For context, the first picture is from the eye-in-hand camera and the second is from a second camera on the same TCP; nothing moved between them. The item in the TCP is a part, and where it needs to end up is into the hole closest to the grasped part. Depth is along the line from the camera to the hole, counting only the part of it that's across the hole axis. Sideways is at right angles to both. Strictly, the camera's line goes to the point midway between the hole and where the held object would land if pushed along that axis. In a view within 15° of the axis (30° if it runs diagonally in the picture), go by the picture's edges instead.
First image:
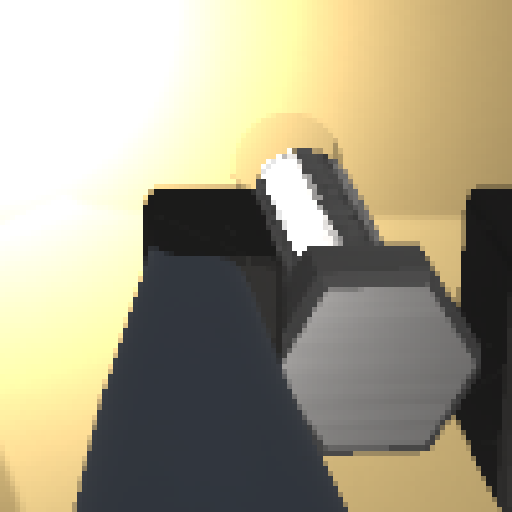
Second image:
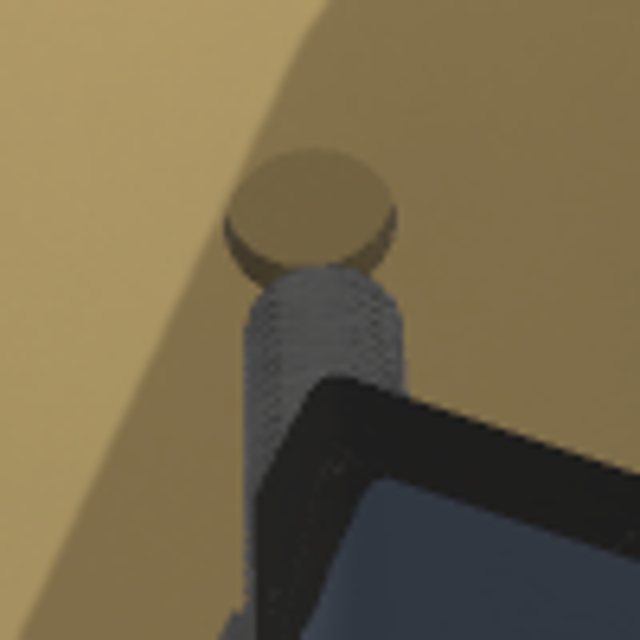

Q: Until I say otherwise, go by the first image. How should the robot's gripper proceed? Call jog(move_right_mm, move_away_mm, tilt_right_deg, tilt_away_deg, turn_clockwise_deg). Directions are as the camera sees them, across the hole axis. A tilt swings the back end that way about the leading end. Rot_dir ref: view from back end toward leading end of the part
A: jog(-0.2, 0.4, 0, 0, 0)
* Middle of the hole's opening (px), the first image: [286, 163]
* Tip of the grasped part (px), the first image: [302, 195]
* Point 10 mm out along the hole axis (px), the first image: [301, 199]
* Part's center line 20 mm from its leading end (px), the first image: [338, 280]
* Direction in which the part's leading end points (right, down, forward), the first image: [0.00, -0.30, 0.95]
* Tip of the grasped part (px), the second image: [321, 328]
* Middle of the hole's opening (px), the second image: [310, 224]
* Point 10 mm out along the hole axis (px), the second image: [314, 325]
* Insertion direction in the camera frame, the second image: [0.11, -0.65, 0.75]
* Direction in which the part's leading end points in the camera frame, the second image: [0.11, -0.65, 0.75]
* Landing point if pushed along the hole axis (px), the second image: [317, 227]
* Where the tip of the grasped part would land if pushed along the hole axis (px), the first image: [286, 158]
